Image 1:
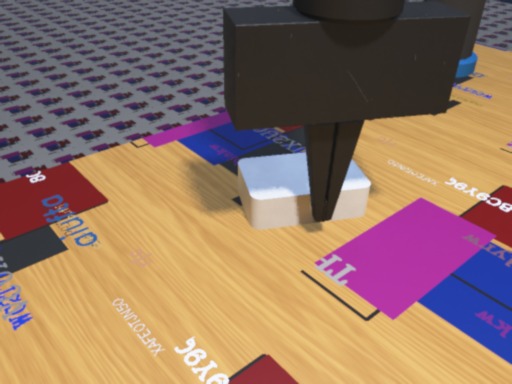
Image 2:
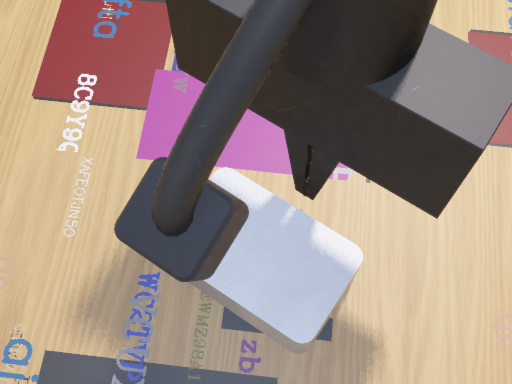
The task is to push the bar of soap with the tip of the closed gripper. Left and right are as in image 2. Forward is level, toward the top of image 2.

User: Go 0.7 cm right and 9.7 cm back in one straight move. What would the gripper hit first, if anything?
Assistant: The bar of soap
